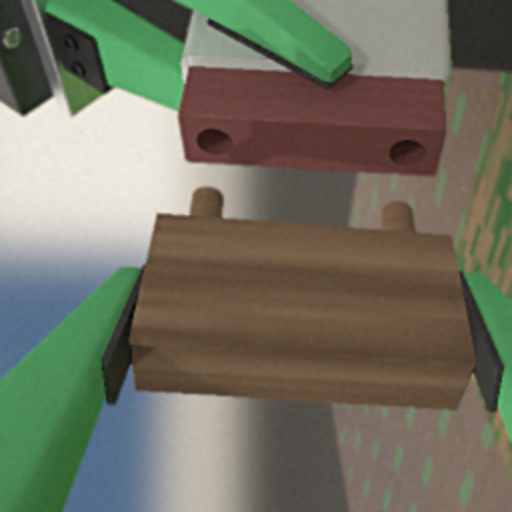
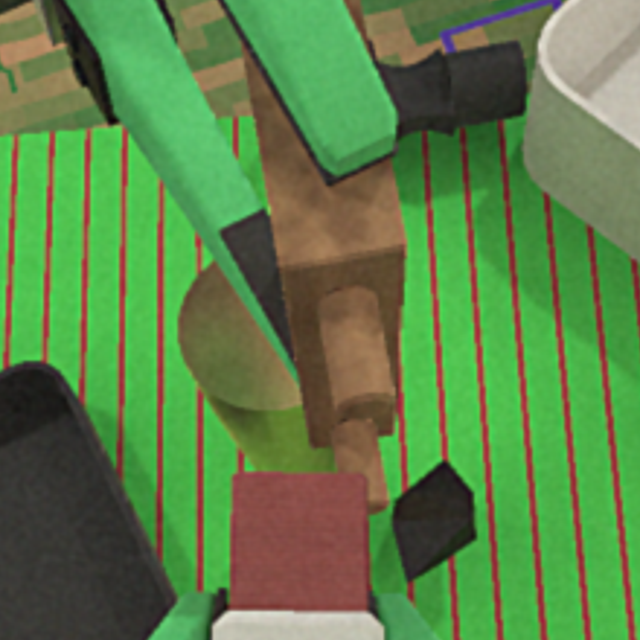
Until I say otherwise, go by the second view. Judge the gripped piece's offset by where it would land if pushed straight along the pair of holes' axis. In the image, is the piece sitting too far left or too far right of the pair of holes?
Right

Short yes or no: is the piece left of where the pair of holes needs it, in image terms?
No

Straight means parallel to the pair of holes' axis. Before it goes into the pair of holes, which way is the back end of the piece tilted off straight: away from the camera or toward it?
The back end is tilted 3° away from the camera.

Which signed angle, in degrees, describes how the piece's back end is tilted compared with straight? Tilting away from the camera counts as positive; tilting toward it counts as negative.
+3°

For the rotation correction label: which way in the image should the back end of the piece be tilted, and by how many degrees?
Right, 10°
